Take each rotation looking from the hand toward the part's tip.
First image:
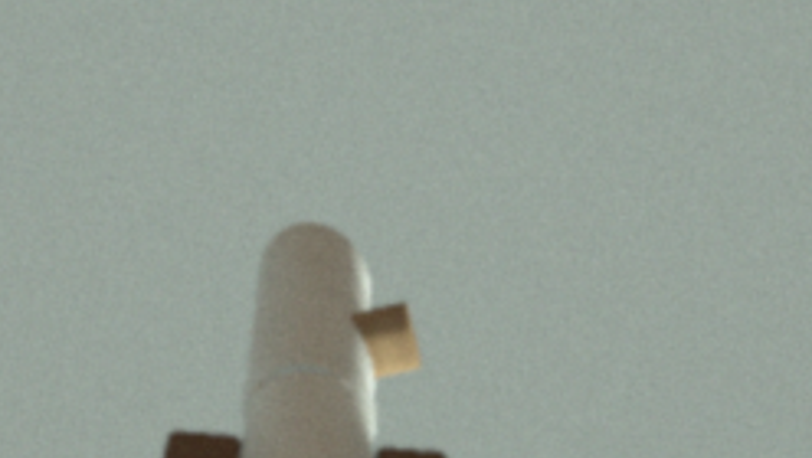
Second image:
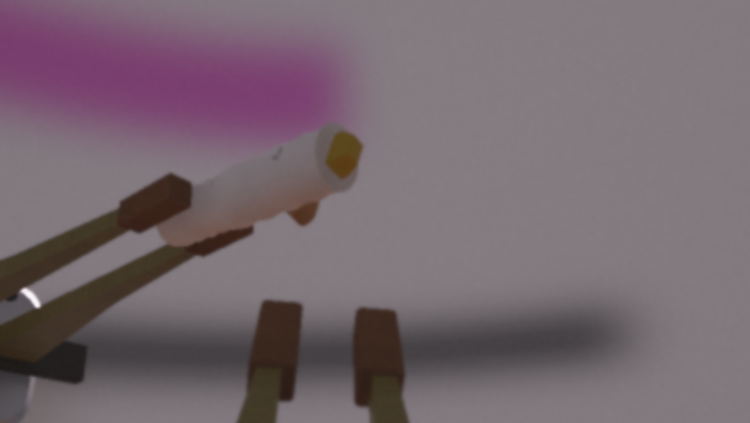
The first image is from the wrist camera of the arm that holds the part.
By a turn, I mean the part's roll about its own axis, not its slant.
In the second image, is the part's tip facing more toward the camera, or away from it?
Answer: Toward
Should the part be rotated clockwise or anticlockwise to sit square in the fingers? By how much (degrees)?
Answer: Clockwise, 20 degrees
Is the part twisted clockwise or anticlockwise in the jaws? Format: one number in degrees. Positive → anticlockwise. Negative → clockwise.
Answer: 20
